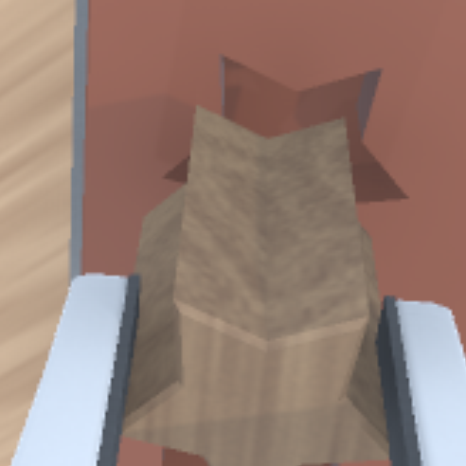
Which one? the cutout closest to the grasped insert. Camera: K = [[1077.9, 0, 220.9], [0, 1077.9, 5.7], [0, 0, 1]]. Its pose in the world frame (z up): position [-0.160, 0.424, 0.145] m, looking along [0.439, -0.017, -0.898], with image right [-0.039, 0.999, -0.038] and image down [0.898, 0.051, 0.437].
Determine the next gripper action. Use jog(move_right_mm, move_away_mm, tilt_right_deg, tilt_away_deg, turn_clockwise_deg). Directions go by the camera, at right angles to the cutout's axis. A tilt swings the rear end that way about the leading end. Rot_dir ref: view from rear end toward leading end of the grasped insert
jog(3.3, -2.8, 0, 1, 0)
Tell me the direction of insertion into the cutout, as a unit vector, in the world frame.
[0.00, 0.00, -1.00]
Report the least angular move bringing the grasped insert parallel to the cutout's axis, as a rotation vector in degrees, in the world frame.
[0, 1, 0]
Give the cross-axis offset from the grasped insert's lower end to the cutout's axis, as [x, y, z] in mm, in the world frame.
[-3.1, 3.1, 0.0]
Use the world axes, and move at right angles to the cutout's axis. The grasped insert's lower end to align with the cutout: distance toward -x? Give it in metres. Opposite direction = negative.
+0.003
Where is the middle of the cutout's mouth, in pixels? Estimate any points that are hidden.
(289, 154)
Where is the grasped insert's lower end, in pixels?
(260, 193)
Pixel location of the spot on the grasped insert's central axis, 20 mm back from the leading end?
(259, 311)
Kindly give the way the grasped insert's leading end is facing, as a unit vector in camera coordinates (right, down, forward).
[0.04, -0.42, 0.91]
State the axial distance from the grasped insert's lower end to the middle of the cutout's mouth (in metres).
0.004
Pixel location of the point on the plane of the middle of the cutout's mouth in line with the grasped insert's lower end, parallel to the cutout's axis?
(261, 174)
